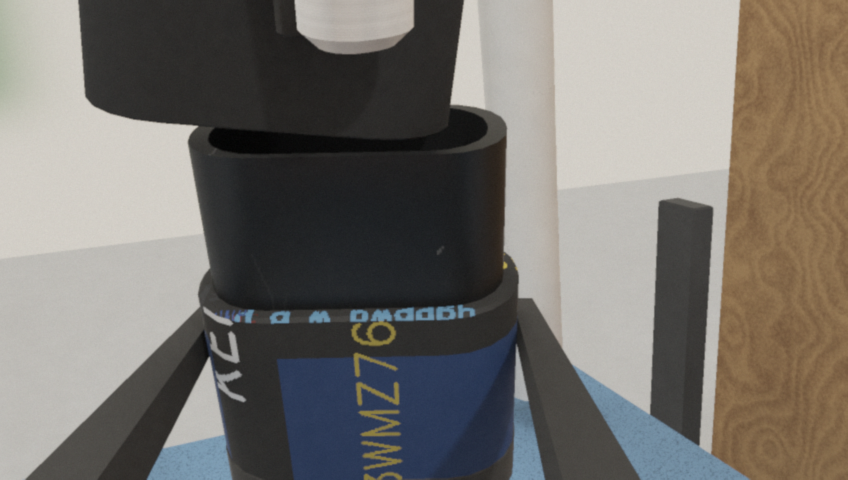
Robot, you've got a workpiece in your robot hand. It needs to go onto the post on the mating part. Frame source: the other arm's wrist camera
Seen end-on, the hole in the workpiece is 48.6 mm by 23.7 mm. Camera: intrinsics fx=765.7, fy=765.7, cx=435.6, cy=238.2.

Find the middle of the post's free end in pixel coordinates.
(349, 128)
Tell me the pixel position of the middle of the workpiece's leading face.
(275, 104)
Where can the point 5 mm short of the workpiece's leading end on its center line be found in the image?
(276, 71)
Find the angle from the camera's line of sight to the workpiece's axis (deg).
74°
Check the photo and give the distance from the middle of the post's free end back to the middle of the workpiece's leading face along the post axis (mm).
3.8 mm
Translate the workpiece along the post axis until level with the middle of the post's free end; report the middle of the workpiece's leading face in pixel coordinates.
(278, 129)
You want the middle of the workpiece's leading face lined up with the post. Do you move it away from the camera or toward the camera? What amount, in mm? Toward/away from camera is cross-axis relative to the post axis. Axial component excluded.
Toward, 2.2 mm
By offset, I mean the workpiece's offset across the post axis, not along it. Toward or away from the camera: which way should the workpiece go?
Toward the camera
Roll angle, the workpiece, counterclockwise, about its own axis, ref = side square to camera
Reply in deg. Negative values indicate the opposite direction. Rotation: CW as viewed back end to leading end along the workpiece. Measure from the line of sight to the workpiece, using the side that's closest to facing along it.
-3
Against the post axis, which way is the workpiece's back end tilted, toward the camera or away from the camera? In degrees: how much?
Away, 1°
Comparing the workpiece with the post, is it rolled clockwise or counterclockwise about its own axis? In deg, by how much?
Counterclockwise, 7°
